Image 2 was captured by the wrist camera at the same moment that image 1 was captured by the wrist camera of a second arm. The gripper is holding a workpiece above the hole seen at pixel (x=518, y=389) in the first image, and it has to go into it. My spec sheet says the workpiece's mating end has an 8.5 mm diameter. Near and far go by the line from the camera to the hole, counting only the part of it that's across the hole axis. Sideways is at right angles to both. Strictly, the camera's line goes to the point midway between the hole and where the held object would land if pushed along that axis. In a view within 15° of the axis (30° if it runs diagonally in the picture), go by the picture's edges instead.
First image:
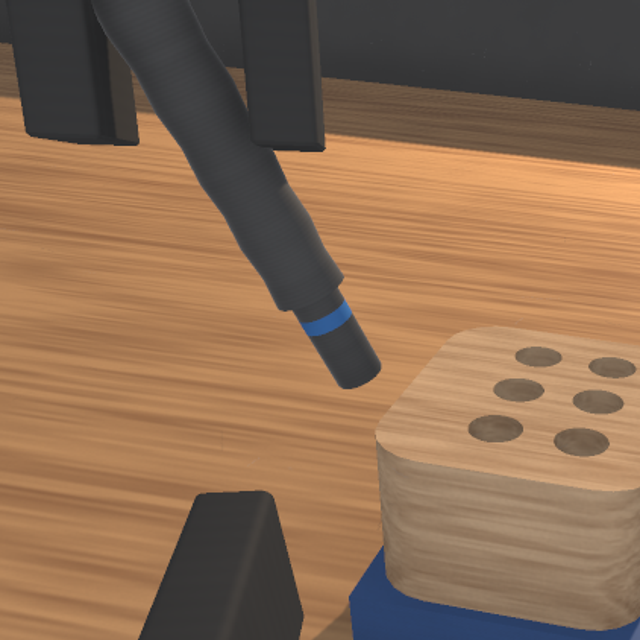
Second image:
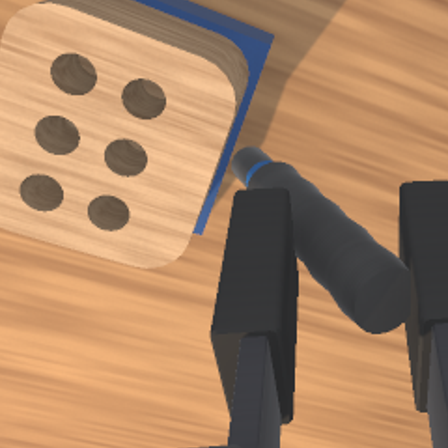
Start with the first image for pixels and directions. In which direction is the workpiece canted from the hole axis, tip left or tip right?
right
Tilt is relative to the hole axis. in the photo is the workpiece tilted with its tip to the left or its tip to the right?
right
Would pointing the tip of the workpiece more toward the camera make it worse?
No
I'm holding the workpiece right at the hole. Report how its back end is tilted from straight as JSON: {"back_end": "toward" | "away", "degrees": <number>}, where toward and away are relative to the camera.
{"back_end": "toward", "degrees": 2}
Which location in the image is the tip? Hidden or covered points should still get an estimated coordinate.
(360, 375)
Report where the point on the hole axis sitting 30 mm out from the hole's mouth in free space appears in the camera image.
(522, 231)
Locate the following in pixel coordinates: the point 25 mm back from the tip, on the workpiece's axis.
(286, 251)
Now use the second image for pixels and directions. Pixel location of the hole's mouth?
(125, 157)
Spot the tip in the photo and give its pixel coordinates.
(248, 163)
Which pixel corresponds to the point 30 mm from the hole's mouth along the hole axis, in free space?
(81, 213)
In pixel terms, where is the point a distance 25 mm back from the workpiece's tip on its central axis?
(287, 201)
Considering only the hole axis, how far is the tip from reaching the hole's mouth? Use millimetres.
3.5 mm
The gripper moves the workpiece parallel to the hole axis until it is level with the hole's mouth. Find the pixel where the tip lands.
(250, 157)
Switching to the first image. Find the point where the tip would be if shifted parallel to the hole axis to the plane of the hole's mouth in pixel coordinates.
(362, 393)
